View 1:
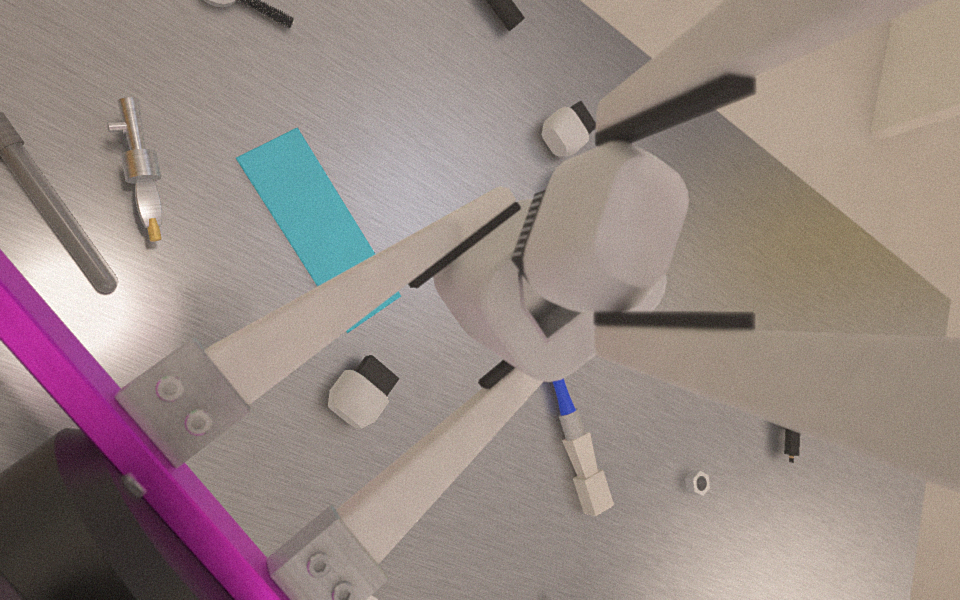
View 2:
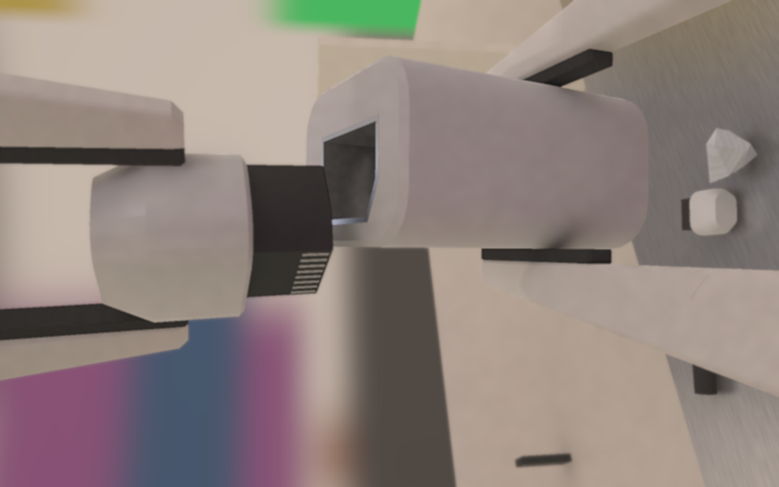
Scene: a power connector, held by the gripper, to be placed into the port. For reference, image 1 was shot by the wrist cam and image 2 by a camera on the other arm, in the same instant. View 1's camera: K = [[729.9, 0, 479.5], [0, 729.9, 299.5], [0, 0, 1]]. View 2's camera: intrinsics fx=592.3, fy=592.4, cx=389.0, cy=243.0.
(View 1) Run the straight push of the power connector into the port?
No. Swing the power connector's rear end 7.9° toward the bottom of the picture and 4.8° toward the viewer, pivoting on its leading end. Roll it 31.8° clockwise, as seen from its rear end. Shift the power connector 0.0067 m toward the bottom of the picture and 0.0060 m away from the viewer. Then guide it straight in.
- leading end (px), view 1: [551, 240]
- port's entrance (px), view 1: [568, 281]
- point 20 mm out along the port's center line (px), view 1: [615, 293]
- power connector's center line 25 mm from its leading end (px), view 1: [630, 224]
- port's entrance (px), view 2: [347, 175]
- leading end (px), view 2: [319, 236]
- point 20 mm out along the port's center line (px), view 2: [205, 165]
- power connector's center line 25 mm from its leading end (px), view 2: [127, 241]
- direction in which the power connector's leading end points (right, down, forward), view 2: [0.94, -0.03, 0.34]
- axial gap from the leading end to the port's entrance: 0.0041 m
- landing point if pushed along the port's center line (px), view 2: [345, 237]
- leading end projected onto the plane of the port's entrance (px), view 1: [543, 239]
